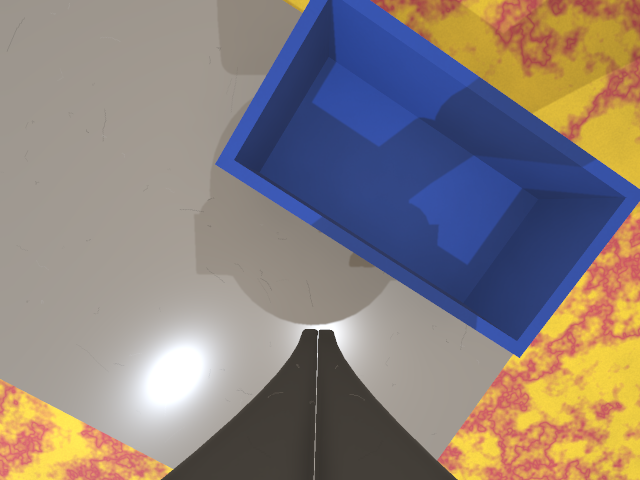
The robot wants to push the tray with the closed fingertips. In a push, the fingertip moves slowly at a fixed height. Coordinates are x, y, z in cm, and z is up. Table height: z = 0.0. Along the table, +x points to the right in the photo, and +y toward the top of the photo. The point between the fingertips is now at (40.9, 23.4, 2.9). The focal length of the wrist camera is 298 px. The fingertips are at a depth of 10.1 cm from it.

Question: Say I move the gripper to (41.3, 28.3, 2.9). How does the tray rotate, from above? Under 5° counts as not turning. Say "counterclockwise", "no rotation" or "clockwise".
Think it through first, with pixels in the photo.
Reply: The push goes from (318, 333) to (330, 188).
In the photo, it goes mostly up.
The center of mass is at (407, 184). Projected to the push's height, it's at (419, 181).
The push's line passes left of the center of mass.
Pushing up, left of the center of mass, turns it clockwise.
Answer: clockwise

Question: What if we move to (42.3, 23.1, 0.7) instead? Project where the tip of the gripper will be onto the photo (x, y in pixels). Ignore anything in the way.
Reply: (352, 318)

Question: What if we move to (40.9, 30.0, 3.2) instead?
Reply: (317, 130)

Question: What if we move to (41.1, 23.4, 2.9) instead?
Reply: (323, 333)
